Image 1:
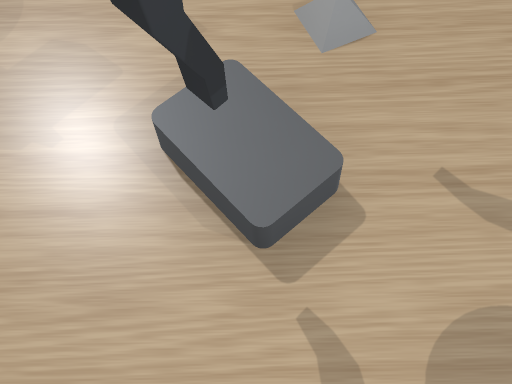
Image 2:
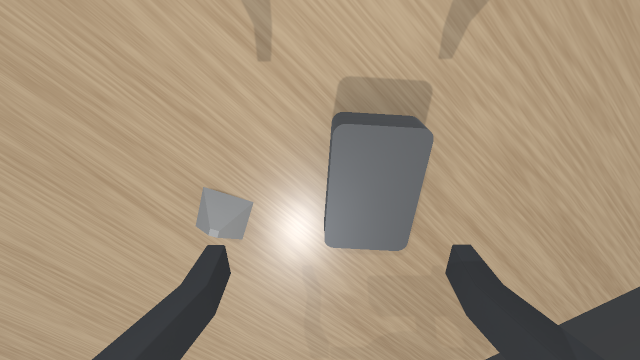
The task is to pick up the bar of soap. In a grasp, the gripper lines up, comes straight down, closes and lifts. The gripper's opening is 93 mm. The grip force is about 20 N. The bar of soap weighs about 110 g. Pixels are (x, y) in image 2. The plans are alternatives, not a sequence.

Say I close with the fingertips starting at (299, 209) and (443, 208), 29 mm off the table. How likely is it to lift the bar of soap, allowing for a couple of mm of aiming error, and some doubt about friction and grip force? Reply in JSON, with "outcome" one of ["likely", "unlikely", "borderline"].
{"outcome": "unlikely"}

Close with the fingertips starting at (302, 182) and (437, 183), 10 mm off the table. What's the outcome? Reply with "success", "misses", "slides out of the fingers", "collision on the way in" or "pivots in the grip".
success

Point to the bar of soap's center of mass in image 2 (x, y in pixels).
(370, 184)

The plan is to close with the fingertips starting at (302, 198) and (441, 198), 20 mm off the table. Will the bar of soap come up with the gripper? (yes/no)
yes

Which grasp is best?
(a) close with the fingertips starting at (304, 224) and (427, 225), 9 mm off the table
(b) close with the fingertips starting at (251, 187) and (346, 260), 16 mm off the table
(a)

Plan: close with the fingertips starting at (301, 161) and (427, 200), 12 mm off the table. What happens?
It's held firmly, and lifts cleanly.
